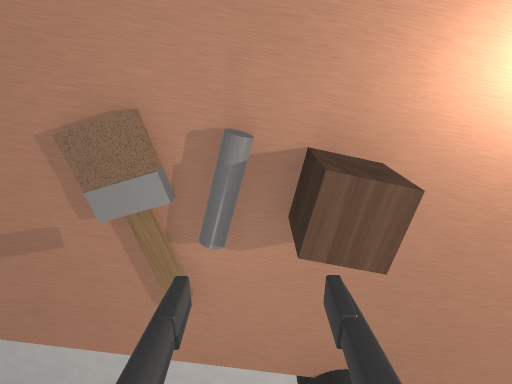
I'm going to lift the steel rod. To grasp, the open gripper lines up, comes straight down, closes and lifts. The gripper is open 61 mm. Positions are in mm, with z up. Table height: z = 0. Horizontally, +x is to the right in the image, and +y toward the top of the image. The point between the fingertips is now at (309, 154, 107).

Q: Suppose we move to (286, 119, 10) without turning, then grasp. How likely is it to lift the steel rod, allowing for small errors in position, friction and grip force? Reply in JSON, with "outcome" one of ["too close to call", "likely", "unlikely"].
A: {"outcome": "too close to call"}

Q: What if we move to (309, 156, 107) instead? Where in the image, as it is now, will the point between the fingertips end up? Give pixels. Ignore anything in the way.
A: (257, 285)

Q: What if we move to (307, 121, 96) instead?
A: (253, 326)
